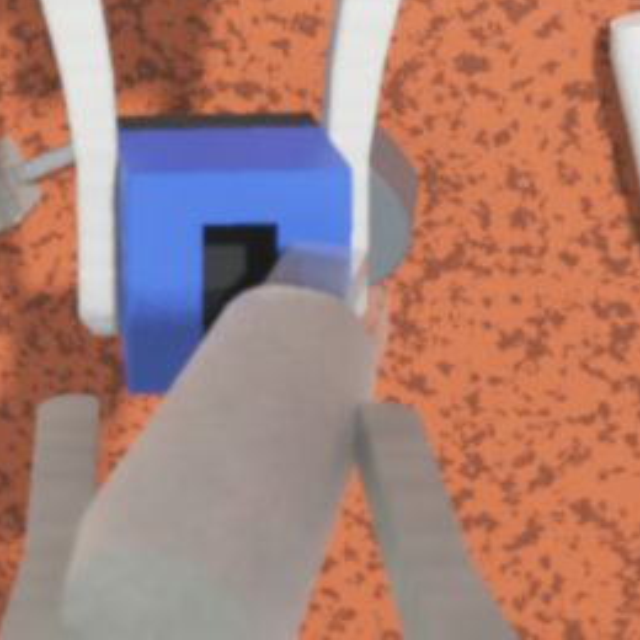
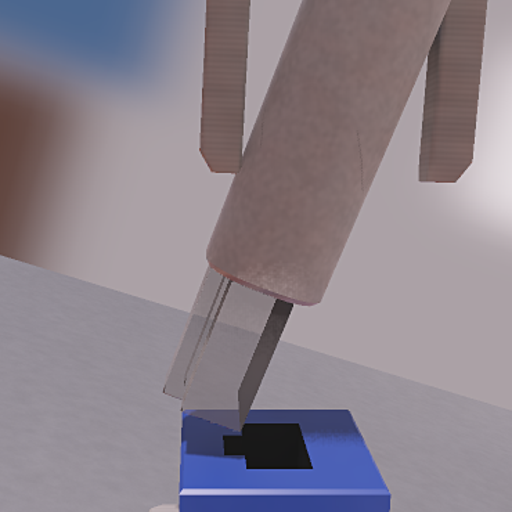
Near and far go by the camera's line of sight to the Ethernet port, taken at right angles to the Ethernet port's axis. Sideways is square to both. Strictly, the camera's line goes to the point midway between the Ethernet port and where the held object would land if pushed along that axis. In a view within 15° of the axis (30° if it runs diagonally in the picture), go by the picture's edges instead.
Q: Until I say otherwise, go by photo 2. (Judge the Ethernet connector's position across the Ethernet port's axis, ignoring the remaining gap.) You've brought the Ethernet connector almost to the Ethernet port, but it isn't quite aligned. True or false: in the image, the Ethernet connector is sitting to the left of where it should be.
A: True
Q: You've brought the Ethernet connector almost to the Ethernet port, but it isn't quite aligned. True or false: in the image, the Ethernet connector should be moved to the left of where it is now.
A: False
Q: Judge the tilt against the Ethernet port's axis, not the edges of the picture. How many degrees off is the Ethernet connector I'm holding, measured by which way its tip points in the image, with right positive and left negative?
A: -21°
